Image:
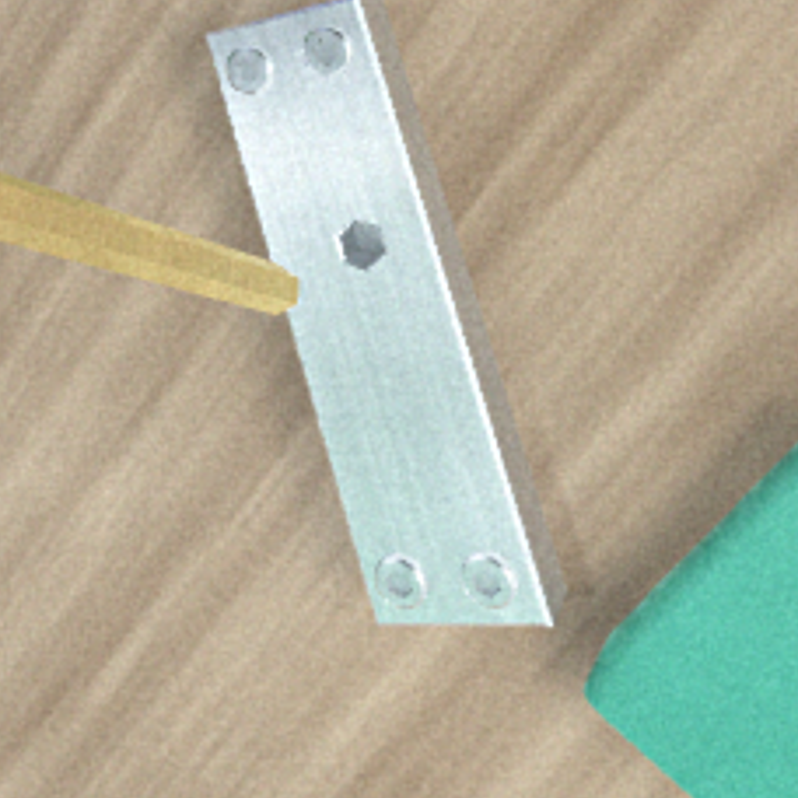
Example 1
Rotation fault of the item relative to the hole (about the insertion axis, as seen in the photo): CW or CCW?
CW
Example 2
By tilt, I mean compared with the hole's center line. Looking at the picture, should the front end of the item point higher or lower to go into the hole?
higher
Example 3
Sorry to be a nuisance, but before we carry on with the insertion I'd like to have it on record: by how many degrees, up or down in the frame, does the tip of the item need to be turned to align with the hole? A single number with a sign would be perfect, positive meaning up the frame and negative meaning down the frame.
+20°
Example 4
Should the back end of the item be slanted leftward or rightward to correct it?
It should be slanted rightward.
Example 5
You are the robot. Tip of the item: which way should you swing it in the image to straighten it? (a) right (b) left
b
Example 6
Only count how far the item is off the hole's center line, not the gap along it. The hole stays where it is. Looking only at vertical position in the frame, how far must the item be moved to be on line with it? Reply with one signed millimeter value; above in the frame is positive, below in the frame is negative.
-1 mm
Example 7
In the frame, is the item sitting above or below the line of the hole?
Above
